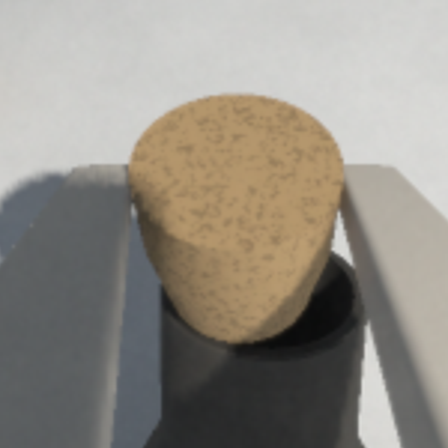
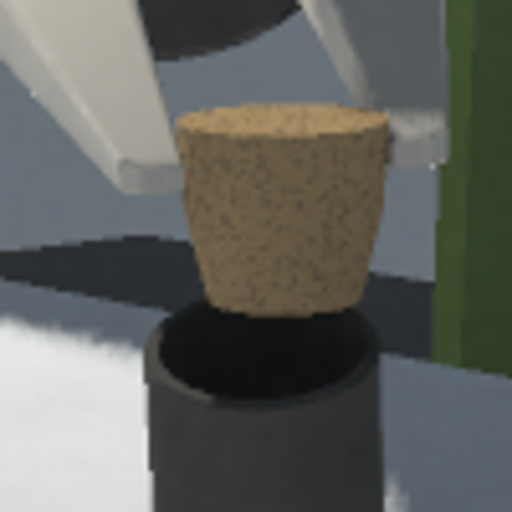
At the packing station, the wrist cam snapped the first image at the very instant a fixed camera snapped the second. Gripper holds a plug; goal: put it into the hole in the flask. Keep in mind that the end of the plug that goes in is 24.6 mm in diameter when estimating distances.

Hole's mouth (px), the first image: [263, 287]
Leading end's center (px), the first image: [239, 281]
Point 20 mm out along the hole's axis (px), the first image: [267, 162]
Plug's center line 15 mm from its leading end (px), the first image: [236, 205]
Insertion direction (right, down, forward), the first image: [0.00, 0.93, 0.36]
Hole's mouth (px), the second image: [262, 345]
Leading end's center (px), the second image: [285, 297]
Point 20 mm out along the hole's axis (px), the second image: [257, 199]
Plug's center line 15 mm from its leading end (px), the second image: [283, 177]
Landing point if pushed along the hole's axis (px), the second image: [286, 325]
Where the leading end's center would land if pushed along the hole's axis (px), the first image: [238, 305]
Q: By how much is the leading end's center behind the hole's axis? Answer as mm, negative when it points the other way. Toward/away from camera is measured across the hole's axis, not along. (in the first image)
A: -4
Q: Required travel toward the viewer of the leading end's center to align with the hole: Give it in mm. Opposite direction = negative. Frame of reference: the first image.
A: -4
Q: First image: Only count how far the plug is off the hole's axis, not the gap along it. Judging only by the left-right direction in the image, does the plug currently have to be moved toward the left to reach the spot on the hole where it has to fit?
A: No
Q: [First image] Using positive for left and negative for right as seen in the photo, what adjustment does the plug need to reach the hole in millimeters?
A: -3 mm
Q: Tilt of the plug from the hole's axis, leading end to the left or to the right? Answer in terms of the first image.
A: Right
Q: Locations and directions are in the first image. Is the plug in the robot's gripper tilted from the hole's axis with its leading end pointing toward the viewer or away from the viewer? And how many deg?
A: 16° away
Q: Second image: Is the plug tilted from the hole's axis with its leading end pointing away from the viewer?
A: No
